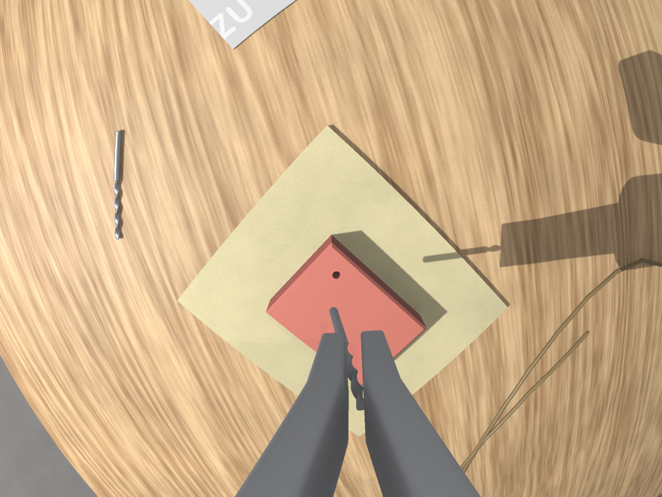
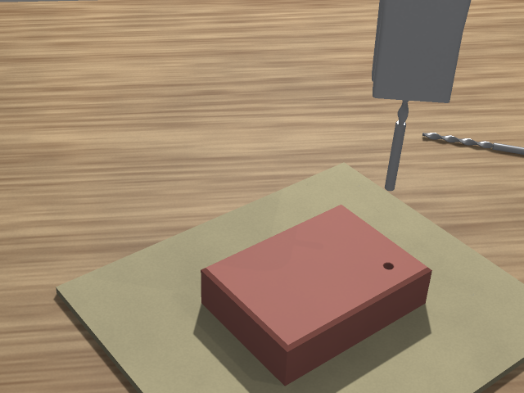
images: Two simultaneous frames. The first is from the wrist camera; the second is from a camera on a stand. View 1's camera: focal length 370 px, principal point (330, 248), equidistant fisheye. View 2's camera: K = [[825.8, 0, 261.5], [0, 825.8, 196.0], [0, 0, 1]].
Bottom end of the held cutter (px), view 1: (333, 310)
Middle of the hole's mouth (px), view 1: (336, 275)
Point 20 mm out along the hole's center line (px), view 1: (337, 291)
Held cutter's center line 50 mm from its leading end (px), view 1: (356, 387)
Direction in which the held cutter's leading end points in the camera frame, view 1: [-0.11, -0.24, 0.96]
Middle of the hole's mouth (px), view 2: (388, 266)
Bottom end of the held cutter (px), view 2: (389, 188)
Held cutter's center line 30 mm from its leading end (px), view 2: (402, 113)
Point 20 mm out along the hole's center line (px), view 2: (395, 219)
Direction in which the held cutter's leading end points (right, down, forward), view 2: [-0.03, 0.74, 0.67]
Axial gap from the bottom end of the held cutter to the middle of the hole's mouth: 30.8 mm
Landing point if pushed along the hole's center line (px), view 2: (378, 261)
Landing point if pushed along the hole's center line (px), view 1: (332, 282)

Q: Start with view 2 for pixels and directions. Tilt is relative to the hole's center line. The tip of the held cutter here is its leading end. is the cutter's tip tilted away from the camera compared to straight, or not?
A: yes

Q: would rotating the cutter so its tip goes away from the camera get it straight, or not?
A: no

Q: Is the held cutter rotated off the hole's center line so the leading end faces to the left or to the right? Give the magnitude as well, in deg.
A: Left, 1°

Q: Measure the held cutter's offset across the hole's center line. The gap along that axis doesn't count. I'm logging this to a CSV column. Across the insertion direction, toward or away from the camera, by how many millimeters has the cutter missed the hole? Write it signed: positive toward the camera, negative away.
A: -1.6

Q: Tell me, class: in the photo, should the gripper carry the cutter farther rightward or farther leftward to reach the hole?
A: It should carry it farther rightward.

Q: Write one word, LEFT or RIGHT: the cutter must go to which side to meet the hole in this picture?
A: RIGHT

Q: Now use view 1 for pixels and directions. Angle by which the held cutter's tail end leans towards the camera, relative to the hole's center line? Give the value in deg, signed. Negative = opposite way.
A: 1
